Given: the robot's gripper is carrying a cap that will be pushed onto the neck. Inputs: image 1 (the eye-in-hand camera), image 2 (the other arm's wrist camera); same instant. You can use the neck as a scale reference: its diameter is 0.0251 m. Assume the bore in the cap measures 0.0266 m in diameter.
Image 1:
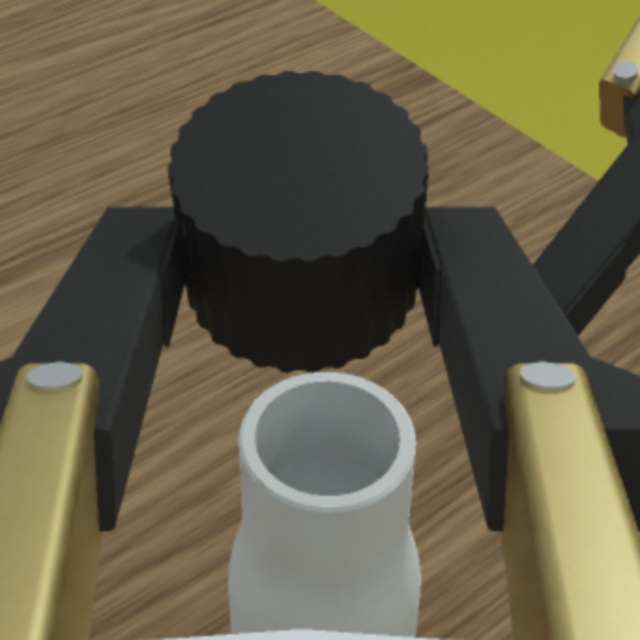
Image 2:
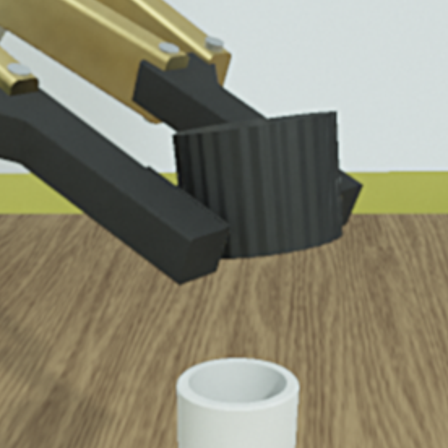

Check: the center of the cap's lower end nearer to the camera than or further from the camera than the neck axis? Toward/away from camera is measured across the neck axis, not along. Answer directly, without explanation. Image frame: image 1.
Further
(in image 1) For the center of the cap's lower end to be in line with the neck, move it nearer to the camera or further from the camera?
Nearer
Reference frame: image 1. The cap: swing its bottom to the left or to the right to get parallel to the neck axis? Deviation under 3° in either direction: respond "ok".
ok
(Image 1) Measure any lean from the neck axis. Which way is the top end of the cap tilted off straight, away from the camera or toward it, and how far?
Toward the camera, 10 degrees
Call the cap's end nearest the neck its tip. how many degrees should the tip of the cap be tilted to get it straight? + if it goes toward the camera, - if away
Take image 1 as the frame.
+10°
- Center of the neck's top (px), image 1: (327, 435)
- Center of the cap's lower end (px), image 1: (302, 273)
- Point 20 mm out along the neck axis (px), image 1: (329, 336)
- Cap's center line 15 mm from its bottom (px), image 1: (299, 196)
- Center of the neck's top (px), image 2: (237, 381)
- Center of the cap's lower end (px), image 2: (262, 243)
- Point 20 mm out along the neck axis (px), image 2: (239, 288)
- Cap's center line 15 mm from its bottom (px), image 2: (256, 160)
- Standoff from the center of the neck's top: 29 mm
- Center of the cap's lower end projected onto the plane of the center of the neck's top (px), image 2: (258, 379)
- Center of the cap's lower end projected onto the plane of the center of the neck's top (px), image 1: (302, 421)
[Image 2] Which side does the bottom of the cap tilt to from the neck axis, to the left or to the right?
Right
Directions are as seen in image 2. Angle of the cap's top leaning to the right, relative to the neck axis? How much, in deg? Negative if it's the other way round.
-7
